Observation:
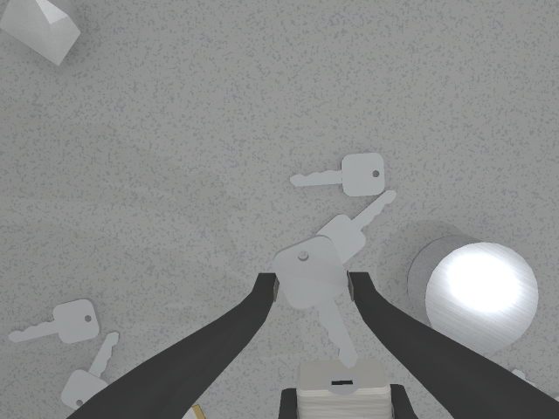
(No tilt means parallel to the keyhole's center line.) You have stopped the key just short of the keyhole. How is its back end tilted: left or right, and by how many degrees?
Left, 17°
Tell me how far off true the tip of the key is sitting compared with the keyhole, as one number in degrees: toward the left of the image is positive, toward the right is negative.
-17°
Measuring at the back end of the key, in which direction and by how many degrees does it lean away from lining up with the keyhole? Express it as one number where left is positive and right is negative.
+17°
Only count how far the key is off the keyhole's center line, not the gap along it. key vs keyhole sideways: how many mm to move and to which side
4.0 mm, left
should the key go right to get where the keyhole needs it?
no
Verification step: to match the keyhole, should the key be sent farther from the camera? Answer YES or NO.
YES
